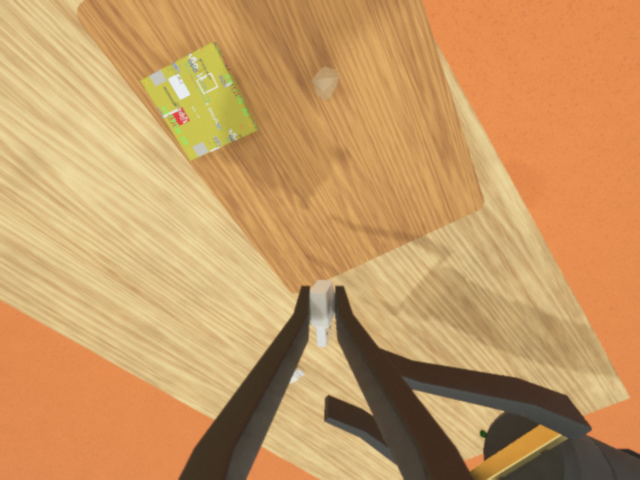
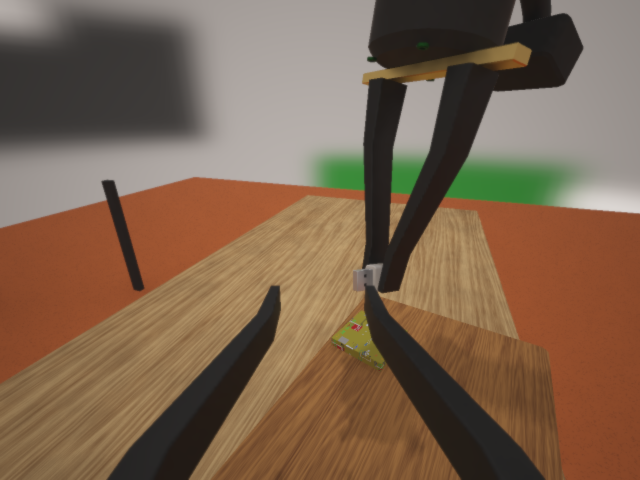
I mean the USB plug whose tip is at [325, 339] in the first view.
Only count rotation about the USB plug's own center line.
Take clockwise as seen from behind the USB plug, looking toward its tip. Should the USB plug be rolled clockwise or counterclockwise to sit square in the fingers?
counterclockwise
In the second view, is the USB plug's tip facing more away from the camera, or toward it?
toward
